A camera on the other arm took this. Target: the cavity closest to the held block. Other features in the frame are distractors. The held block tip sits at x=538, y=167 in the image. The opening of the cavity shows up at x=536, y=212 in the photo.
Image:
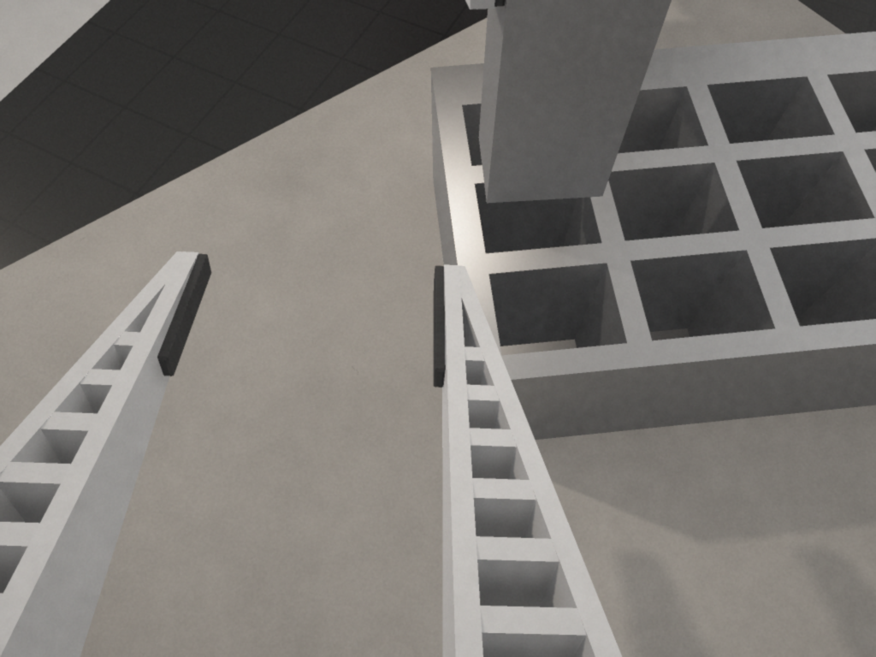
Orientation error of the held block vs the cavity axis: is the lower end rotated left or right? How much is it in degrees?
0.0°
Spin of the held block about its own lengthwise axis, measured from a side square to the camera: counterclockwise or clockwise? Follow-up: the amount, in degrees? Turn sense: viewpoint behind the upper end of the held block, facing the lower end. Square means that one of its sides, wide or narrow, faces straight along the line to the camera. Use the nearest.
counterclockwise, 16.4°
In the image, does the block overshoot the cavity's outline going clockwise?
Yes.
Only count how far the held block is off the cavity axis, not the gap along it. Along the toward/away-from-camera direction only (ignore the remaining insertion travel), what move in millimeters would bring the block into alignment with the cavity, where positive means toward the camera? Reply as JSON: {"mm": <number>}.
{"mm": 5}
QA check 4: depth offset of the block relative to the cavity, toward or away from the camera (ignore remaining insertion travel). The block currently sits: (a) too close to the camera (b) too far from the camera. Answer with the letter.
b
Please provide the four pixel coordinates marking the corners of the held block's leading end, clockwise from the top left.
x=481, y=141, x=585, y=135, x=598, y=196, x=489, y=202
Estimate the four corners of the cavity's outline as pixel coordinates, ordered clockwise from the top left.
x=474, y=183, x=584, y=173, x=602, y=243, x=485, y=253
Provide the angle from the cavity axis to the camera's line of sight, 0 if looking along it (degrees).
36.8°
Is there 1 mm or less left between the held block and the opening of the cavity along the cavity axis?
no
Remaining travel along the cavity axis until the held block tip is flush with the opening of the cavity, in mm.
9 mm
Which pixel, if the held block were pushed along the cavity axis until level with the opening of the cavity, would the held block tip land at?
x=533, y=194
